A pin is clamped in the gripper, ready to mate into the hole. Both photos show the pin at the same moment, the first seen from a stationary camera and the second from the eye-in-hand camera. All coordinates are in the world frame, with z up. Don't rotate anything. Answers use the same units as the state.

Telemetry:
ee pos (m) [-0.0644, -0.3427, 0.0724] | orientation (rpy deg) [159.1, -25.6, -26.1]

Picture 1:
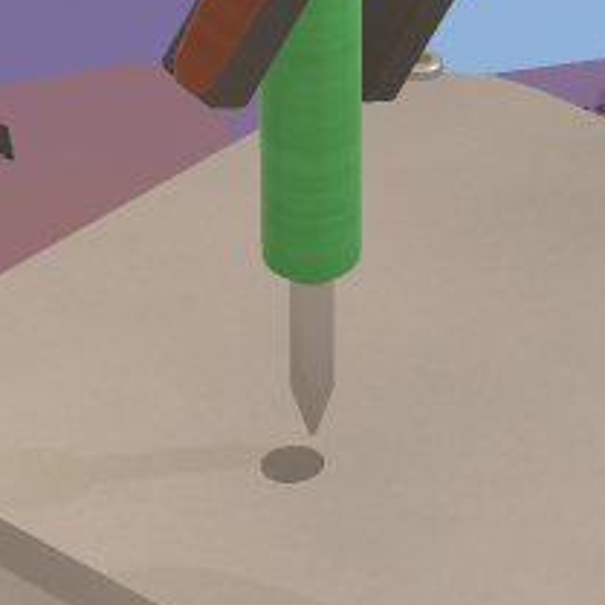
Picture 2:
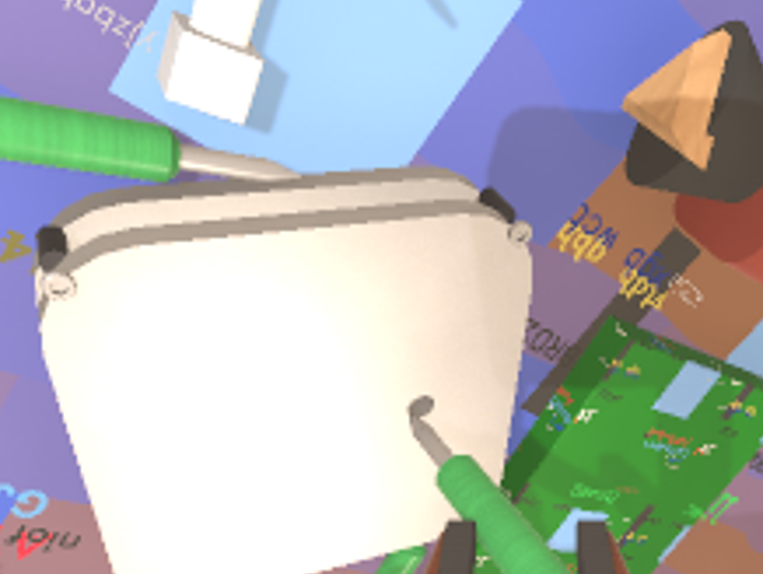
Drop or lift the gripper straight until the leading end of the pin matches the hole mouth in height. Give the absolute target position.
[-0.0644, -0.3427, 0.0706]
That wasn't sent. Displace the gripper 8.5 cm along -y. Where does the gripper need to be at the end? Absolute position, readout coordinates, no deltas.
[-0.0644, -0.4277, 0.0724]
